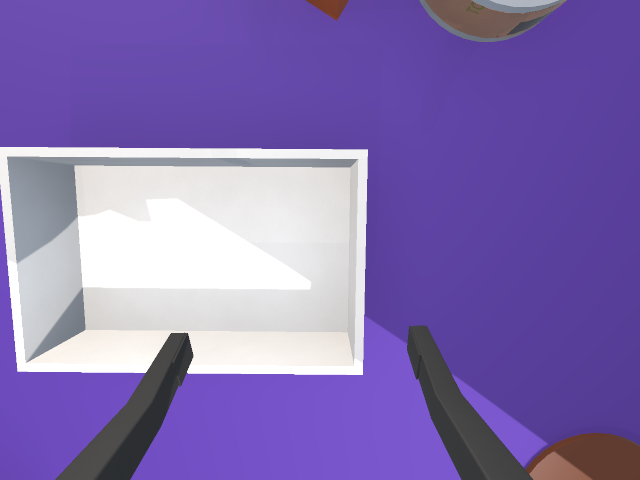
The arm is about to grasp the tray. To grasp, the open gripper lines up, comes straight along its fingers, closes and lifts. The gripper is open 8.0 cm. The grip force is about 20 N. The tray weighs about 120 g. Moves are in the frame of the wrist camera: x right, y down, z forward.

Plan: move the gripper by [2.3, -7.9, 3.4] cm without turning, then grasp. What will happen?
A finger hits the tray on the way in.

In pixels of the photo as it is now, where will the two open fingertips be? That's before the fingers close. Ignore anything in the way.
[266, 152] and [439, 146]

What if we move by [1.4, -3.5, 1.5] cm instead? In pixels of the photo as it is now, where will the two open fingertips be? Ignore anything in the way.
[239, 248] and [433, 242]

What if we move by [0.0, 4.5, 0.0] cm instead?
[191, 466] and [407, 460]

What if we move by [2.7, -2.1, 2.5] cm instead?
[273, 279] and [456, 273]

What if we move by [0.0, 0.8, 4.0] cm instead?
[220, 336] and [387, 331]
